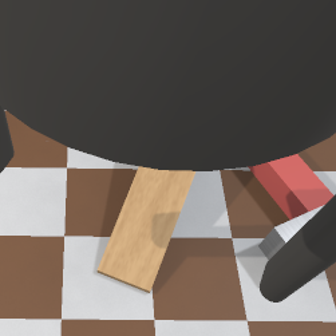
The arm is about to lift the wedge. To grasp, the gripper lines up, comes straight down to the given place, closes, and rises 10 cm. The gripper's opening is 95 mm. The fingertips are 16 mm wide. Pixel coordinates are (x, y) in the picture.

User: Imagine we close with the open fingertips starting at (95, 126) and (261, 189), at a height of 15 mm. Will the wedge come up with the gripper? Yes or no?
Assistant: Yes
